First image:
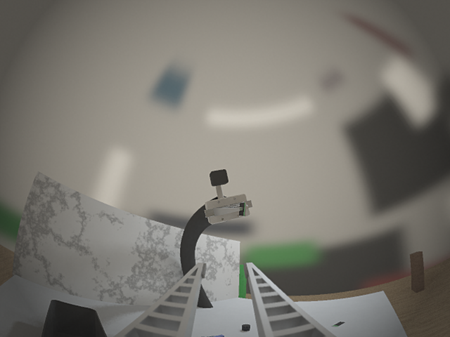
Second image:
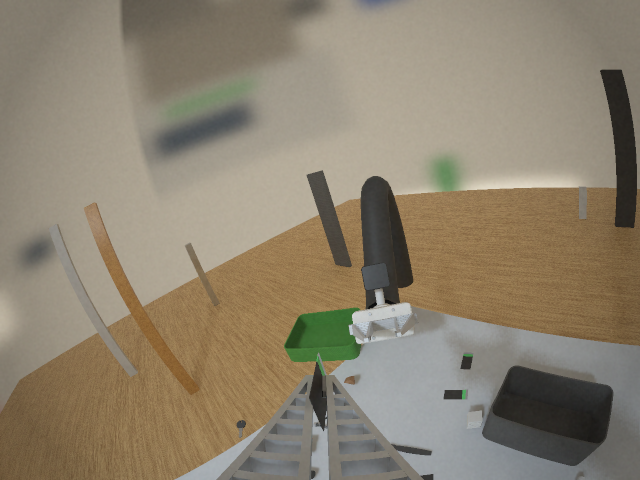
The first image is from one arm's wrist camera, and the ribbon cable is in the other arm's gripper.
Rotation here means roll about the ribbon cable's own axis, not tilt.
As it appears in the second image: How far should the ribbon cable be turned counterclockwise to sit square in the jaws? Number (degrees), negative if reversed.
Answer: -17
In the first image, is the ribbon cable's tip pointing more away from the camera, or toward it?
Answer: toward
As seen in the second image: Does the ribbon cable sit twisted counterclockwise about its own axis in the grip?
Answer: yes
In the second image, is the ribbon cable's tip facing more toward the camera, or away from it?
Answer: away
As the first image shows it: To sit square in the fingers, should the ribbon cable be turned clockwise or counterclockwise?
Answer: counterclockwise
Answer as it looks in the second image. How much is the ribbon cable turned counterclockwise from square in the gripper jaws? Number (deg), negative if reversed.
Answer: +17
